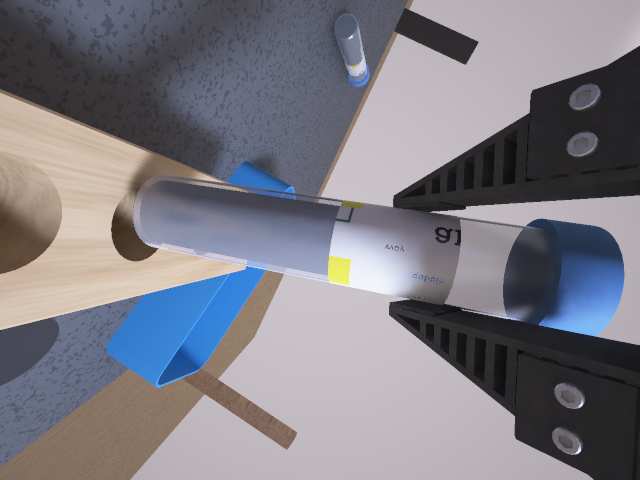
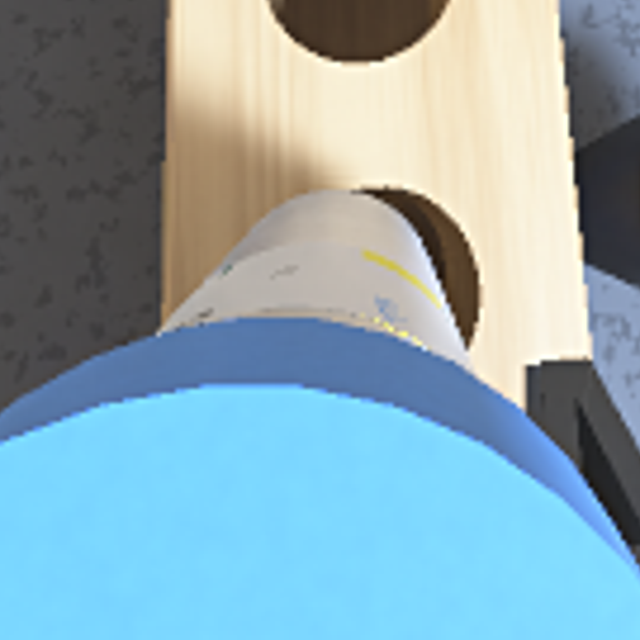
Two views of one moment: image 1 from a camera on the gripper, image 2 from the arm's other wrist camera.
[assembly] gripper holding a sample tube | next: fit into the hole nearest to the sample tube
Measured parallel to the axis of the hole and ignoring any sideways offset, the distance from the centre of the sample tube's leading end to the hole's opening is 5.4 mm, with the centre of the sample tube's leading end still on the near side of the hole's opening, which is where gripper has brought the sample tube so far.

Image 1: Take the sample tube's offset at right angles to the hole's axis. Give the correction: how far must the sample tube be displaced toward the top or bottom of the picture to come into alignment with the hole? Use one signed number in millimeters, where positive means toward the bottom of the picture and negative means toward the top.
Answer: +6 mm
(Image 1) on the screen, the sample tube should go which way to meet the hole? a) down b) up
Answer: a
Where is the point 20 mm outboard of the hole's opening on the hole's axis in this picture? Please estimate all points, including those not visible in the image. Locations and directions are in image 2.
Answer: (379, 313)
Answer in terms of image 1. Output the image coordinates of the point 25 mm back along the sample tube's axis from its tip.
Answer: (222, 221)
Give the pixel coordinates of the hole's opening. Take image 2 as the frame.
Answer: (374, 300)
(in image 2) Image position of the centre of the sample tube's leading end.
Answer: (327, 303)
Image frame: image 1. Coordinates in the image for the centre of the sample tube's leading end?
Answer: (160, 211)
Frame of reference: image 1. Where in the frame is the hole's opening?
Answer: (143, 224)
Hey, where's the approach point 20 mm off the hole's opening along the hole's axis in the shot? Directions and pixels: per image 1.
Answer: (193, 234)
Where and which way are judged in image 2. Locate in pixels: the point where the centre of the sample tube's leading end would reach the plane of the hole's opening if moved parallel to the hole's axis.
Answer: (328, 300)
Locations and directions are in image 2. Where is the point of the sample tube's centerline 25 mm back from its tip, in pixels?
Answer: (321, 339)
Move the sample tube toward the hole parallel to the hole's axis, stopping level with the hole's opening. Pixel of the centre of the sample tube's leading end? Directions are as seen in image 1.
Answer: (147, 208)
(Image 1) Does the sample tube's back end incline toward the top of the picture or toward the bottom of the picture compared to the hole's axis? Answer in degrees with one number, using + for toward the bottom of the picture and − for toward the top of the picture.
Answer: -1
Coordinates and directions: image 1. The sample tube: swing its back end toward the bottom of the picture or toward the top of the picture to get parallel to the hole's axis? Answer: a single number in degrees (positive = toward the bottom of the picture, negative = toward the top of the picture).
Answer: 1
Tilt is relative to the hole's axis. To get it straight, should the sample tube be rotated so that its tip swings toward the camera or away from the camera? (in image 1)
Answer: Toward the camera
